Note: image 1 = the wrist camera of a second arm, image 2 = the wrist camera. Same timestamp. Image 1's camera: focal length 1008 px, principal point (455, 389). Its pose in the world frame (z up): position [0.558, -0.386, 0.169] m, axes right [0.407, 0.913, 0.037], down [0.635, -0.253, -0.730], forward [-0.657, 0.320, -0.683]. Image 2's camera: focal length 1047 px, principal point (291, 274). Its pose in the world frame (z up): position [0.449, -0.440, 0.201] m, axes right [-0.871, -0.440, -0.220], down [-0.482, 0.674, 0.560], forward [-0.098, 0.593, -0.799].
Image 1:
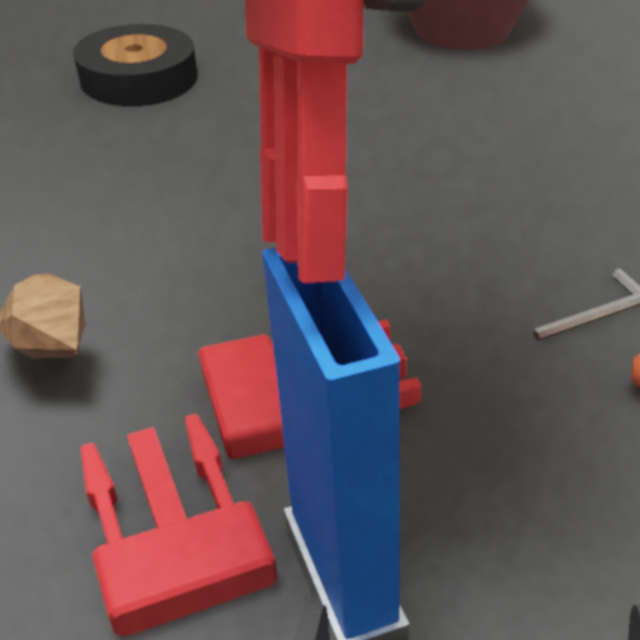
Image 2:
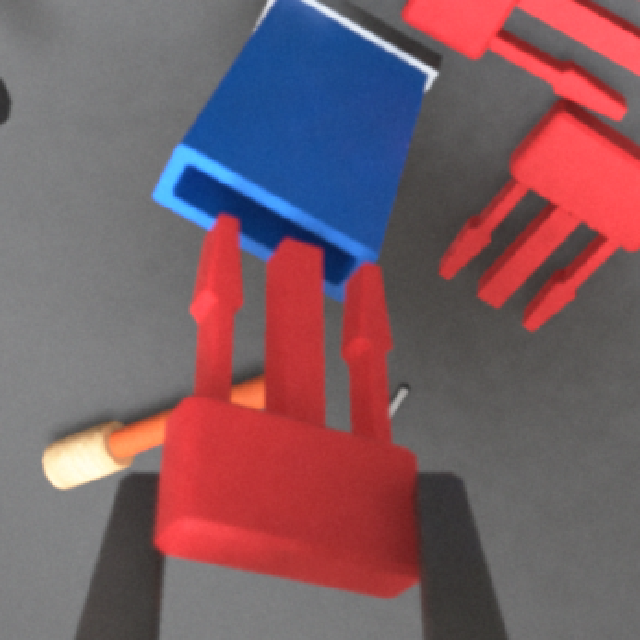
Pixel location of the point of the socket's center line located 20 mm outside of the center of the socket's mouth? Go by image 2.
(228, 304)

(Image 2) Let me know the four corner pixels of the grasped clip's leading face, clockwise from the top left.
(220, 213), (381, 267), (360, 289), (202, 239)

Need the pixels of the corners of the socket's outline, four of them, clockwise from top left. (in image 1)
(277, 254), (317, 246), (381, 355), (337, 367)

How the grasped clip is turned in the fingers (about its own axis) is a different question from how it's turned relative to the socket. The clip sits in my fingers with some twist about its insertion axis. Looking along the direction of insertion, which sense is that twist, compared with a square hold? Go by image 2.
Clockwise

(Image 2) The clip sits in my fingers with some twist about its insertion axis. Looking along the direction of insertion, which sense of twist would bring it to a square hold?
Counterclockwise

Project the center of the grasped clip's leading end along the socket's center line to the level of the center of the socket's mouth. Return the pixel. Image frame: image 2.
(301, 233)

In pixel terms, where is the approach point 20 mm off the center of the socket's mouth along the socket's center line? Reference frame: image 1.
(319, 189)

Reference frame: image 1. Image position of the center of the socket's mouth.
(326, 302)

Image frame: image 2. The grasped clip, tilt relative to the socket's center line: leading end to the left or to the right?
Left

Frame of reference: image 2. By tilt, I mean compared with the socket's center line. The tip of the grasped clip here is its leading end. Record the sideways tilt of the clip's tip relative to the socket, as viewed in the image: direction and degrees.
Left, 17°

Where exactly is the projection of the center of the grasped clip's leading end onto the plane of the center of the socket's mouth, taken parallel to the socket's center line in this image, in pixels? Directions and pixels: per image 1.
(303, 285)

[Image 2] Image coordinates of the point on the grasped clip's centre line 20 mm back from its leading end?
(294, 370)

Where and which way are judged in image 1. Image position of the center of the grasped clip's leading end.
(300, 257)

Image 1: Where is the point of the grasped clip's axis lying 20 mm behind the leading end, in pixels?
(300, 122)

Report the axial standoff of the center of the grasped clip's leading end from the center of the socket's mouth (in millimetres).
5.3 mm

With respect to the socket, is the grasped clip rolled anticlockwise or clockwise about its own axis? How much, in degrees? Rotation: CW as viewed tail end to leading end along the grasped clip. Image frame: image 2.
Clockwise, 2°

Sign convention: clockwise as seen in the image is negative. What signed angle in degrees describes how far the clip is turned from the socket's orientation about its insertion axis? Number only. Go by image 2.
-2

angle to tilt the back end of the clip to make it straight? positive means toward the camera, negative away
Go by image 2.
+12°

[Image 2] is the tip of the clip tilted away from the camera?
no

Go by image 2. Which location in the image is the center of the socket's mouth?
(264, 226)

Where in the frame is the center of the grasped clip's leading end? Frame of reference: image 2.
(293, 253)
